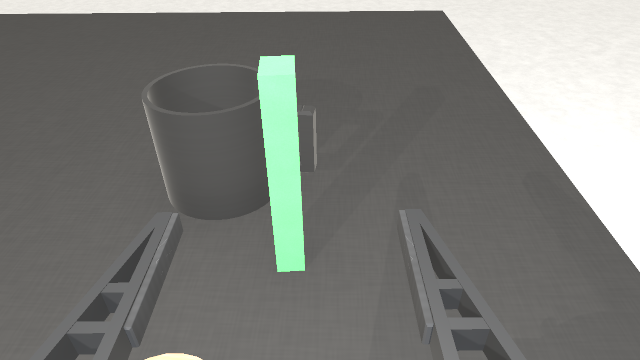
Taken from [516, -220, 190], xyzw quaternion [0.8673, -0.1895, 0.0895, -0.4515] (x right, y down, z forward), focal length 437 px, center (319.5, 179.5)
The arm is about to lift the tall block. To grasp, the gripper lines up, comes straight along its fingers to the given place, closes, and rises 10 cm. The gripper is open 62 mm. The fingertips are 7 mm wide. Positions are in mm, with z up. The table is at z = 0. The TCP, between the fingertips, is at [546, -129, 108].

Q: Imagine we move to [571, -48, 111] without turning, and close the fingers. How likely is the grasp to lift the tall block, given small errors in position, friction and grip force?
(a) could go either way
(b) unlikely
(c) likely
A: a

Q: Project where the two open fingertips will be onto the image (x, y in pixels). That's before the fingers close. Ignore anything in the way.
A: [207, 91] and [348, 89]
